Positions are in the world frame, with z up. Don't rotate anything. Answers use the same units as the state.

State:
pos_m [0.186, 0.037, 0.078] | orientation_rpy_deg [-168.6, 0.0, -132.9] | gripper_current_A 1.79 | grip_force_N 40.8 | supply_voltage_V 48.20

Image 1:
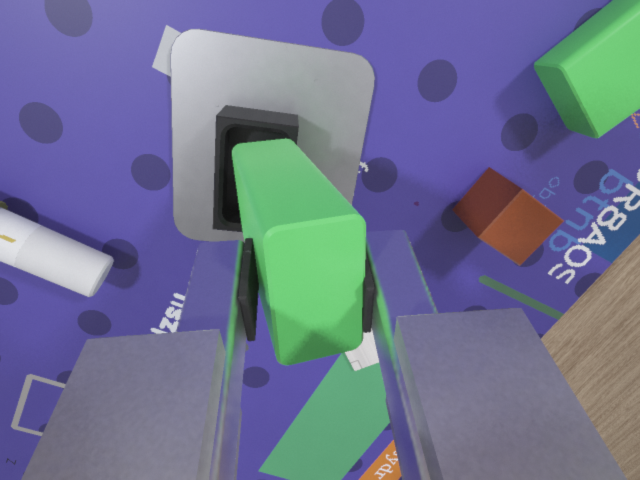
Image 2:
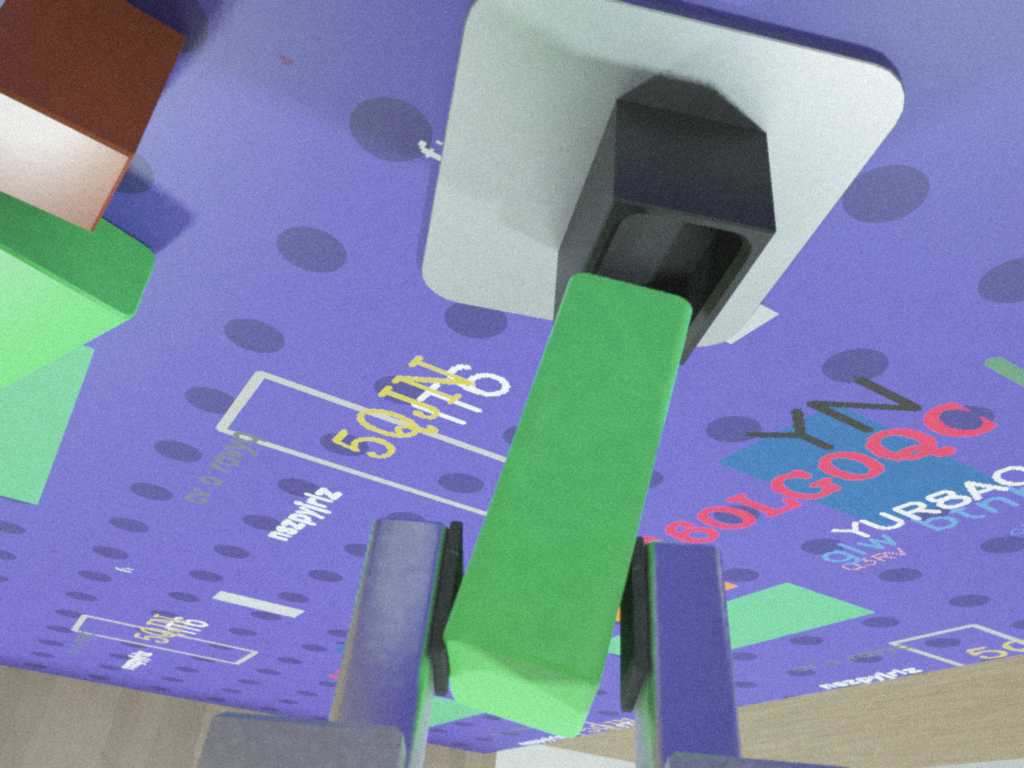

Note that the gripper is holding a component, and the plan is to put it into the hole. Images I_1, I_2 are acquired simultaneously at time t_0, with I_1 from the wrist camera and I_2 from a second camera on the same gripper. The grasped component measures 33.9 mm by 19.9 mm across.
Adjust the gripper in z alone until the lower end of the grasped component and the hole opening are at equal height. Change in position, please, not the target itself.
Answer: [0.000, 0.000, -0.012]

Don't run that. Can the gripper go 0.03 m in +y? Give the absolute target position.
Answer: [0.186, 0.067, 0.078]
